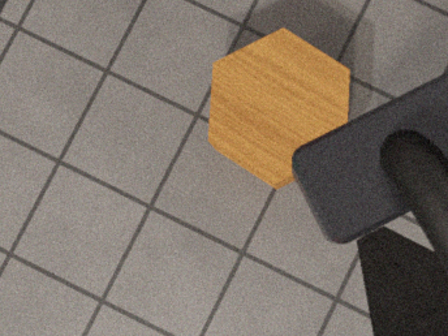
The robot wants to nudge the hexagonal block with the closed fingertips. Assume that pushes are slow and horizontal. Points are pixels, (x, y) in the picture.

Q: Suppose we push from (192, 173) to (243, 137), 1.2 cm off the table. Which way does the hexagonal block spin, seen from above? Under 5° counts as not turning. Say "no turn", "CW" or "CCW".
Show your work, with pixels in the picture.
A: In the picture, it goes mostly right.
The center of mass is at (280, 111).
The push's line passes through the center of mass.
Pushing right, through the center of mass, slides it with almost no turn.
Answer: no turn
